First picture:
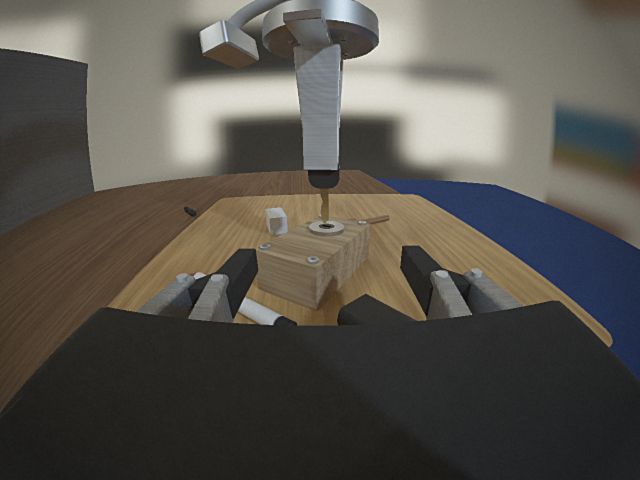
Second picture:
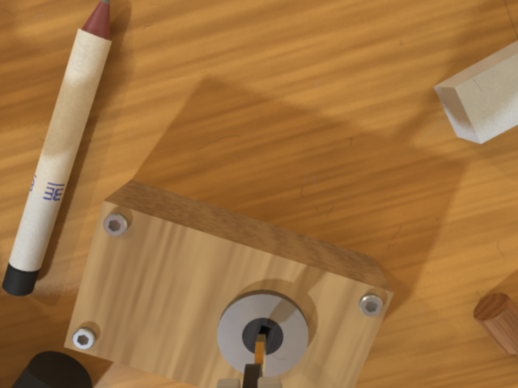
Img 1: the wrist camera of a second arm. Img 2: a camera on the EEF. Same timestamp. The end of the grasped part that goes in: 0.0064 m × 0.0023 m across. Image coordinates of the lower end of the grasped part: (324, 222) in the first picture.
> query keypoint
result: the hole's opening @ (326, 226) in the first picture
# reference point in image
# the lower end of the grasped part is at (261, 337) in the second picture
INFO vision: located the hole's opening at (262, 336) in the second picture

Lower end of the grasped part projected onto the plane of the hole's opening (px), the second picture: (261, 332)
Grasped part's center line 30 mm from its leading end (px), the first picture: (324, 184)
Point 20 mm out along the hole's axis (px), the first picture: (326, 201)
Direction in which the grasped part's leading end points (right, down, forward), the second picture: [0.05, -0.21, 0.98]
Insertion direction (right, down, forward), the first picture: [0.00, 0.93, 0.38]
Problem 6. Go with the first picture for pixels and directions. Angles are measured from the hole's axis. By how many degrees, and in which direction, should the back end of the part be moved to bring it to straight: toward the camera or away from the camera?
2°, away from the camera
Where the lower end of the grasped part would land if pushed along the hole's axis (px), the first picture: (324, 226)
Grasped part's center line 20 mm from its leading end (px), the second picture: (258, 376)
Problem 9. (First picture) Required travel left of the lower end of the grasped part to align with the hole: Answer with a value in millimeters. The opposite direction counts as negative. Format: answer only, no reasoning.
-1.5
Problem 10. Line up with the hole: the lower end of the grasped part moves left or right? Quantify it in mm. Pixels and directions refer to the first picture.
Right, 1.5 mm
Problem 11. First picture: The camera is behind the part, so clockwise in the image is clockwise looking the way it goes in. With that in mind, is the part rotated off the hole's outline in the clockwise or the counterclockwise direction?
It's rotated off in the counterclockwise direction.
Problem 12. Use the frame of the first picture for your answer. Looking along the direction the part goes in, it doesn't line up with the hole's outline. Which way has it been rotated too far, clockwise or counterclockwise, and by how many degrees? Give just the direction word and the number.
counterclockwise 22
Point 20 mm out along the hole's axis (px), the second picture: (262, 375)
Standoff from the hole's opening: 3.1 mm
